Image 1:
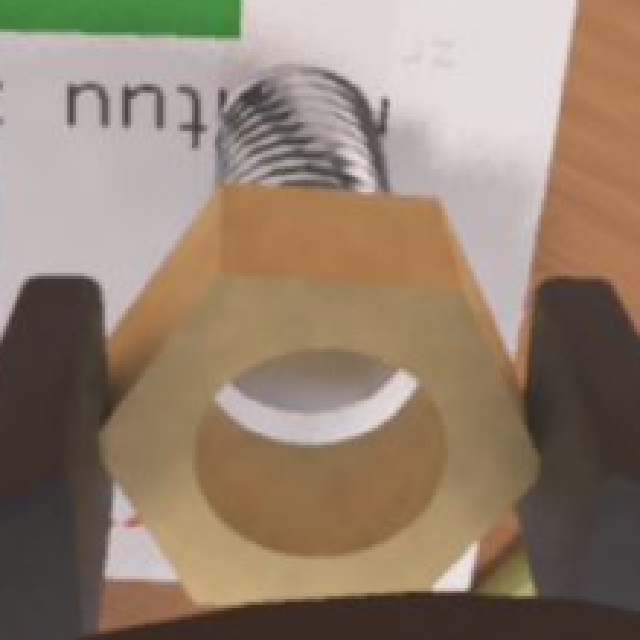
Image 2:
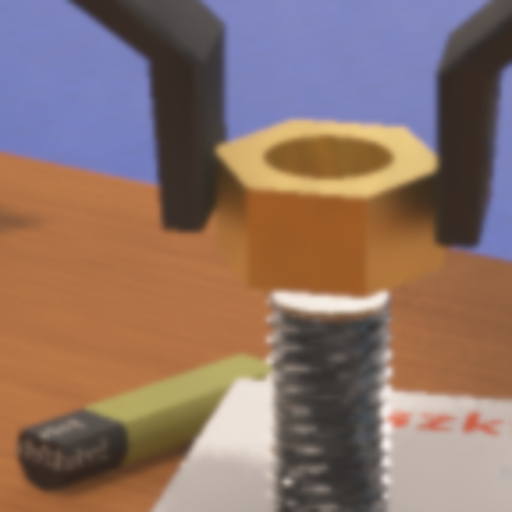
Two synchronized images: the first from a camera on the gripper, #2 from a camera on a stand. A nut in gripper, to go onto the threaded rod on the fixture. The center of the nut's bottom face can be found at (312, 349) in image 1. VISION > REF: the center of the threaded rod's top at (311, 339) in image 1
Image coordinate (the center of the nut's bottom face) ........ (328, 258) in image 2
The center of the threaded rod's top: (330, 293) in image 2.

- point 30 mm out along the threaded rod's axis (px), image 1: (324, 556)
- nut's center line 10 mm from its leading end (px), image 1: (317, 410)
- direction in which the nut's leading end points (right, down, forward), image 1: [0.00, -0.55, 0.83]
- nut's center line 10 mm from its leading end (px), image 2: (328, 198)
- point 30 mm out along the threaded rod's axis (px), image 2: (332, 111)
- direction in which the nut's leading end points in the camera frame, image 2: [0.01, 0.97, 0.23]
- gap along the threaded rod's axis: 7.1 mm
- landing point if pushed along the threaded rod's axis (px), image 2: (328, 301)
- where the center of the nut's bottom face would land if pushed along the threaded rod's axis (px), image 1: (309, 305)

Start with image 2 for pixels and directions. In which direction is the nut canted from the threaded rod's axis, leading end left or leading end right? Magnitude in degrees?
1° right

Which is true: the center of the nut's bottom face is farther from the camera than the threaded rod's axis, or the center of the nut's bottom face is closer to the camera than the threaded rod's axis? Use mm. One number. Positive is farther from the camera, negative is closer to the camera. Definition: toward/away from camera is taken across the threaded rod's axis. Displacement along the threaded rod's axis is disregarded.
-3.9

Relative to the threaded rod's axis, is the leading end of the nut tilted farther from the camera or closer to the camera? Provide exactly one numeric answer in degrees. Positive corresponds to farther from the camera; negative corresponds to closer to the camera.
5

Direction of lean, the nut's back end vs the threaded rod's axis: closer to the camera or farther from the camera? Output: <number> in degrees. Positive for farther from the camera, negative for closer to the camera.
-5

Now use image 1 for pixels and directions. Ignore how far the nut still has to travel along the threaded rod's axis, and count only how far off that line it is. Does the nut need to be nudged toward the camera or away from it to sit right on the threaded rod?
Away from it

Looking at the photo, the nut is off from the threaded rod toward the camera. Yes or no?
Yes
